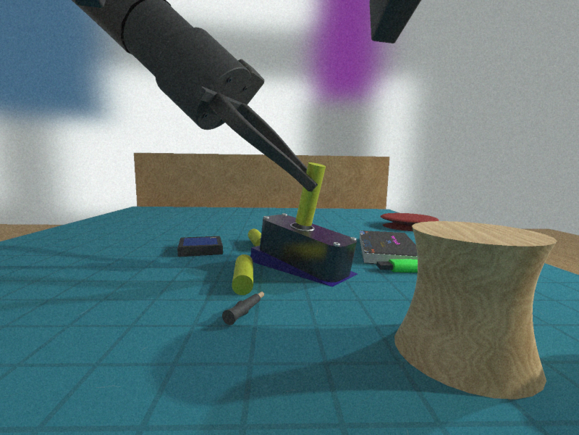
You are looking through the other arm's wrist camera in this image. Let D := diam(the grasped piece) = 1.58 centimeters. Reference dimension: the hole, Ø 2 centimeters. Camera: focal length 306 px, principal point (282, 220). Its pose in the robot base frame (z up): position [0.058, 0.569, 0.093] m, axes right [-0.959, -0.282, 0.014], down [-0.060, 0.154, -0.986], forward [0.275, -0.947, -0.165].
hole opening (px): (302, 226)
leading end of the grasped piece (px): (303, 222)
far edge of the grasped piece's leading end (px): (303, 220)
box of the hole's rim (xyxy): [291, 223, 312, 229]
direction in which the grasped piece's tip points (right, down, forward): [-0.20, 0.93, 0.32]
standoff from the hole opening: 2.7 mm
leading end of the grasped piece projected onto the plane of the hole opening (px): (303, 225)
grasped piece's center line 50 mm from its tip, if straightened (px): (311, 169)
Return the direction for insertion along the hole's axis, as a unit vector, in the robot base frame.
[0.14, -0.07, -0.99]
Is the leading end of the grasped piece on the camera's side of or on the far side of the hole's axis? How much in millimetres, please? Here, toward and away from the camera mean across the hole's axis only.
Unclear from this view: somewhere between 1.0 mm to the camera's side and 14.0 mm to the far side. A closer look or another angle would help.
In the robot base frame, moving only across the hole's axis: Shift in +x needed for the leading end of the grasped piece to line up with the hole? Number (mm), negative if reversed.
0.0
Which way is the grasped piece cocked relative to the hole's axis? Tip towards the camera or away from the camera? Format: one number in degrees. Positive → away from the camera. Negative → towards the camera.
2.9
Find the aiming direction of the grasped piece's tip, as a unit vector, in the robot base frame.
[0.22, -0.10, -0.97]
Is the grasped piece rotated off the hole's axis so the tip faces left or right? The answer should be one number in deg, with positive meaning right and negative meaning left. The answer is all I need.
-4.2
